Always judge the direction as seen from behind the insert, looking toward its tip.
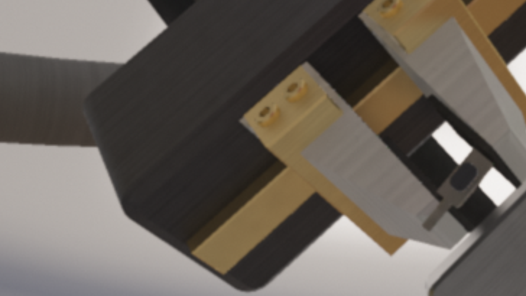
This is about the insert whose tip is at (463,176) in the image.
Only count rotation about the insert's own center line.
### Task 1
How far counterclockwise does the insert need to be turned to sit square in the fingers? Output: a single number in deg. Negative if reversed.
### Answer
7
